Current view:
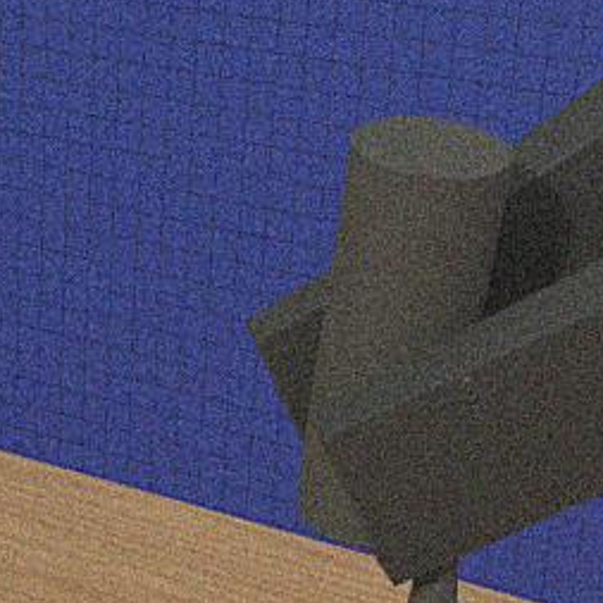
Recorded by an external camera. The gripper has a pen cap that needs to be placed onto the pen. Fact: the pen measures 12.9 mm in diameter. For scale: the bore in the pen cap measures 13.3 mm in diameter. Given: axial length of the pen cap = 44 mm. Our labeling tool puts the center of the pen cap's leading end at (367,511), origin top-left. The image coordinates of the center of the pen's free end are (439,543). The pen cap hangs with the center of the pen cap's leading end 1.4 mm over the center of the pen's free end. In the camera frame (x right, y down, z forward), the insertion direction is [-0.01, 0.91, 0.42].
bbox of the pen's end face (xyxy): [421, 536, 456, 550]

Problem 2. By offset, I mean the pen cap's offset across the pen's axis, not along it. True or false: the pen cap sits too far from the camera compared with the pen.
True
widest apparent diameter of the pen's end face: 35 px
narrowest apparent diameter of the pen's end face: 13 px

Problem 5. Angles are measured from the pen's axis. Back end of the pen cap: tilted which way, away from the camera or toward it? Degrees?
Toward the camera, 8°

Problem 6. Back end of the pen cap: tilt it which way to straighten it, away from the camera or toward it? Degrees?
Away from the camera, 8°

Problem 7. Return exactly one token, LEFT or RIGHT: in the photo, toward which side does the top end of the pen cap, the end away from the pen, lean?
RIGHT

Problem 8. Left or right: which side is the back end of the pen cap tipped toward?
Right
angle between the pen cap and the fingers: 61°
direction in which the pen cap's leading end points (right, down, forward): [-0.06, 0.83, 0.56]
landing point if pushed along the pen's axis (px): (366,523)
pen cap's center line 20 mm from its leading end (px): (395,354)
